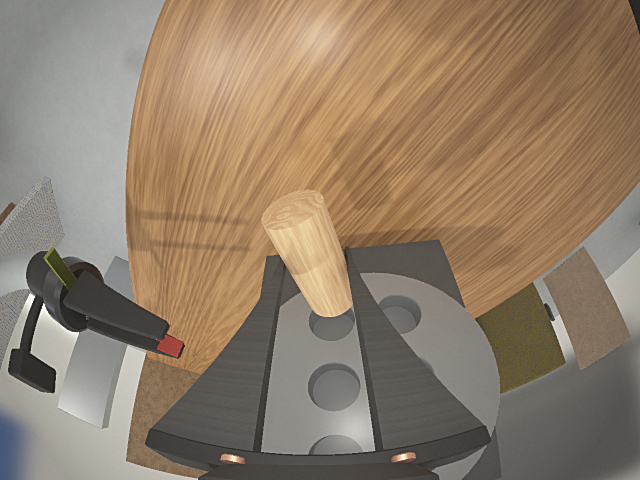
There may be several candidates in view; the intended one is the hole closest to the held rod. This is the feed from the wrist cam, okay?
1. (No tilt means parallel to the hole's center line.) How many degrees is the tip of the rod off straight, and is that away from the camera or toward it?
7°, toward the camera
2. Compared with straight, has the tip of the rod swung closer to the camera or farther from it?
closer
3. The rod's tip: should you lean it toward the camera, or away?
away
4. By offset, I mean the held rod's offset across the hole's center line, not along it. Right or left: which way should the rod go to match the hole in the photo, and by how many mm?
Left, 3.7 mm
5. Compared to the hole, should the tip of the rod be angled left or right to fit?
Left.
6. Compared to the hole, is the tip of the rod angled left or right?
Right.
